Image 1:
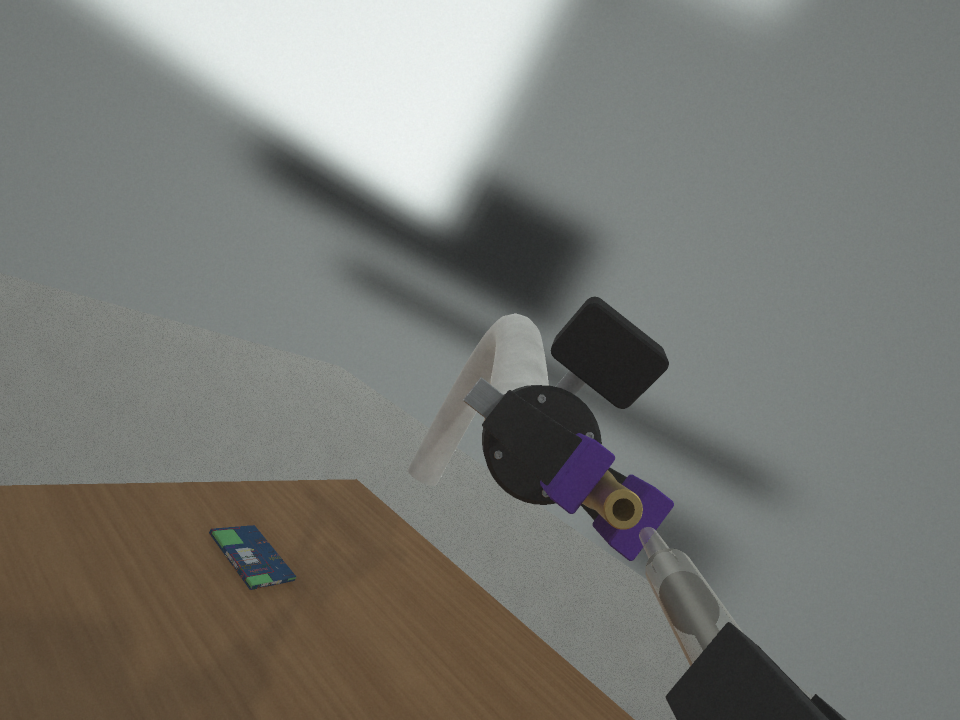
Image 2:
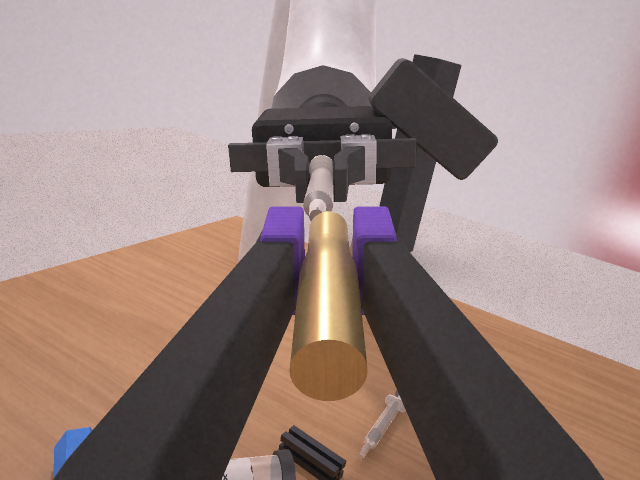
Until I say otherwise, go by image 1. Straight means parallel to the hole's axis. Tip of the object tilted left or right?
Right

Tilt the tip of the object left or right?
Left

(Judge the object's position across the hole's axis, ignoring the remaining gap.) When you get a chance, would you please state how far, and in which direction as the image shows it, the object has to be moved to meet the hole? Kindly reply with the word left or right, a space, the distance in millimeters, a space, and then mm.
left 2.2 mm

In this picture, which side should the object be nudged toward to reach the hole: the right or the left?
It should be nudged toward the left.

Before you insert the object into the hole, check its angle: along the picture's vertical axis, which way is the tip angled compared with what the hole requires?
Up

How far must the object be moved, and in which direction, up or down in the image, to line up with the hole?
3.4 mm up
